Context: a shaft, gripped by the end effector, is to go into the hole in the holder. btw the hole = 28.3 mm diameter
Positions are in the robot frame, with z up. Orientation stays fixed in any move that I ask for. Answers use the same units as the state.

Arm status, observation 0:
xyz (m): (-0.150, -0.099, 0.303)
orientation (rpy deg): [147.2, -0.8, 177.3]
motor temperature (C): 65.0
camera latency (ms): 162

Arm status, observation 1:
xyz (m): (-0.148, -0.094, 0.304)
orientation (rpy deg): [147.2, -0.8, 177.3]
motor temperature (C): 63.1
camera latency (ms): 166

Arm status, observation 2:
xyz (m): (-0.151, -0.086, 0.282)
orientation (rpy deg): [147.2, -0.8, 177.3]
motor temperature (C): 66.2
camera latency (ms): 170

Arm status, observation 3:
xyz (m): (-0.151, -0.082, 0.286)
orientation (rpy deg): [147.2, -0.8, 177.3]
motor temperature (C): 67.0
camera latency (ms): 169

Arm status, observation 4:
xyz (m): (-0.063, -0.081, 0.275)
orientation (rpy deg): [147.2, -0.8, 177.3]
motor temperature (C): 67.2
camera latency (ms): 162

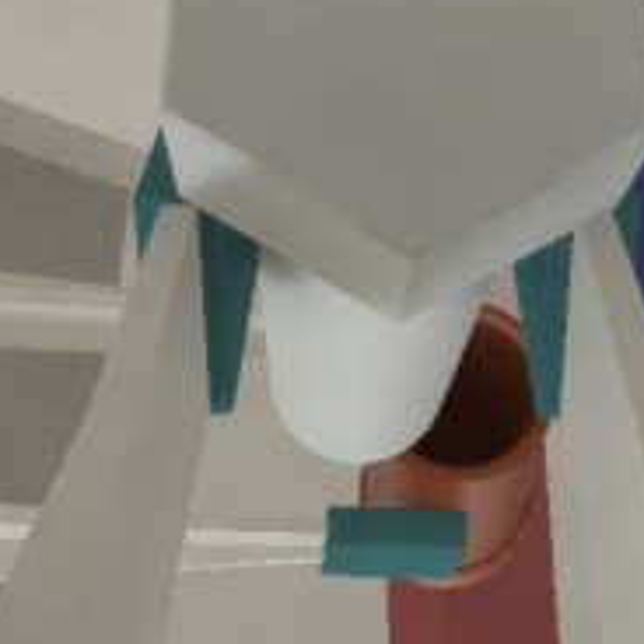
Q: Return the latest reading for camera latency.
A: 162 ms
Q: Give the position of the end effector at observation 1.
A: (-0.148, -0.094, 0.304)
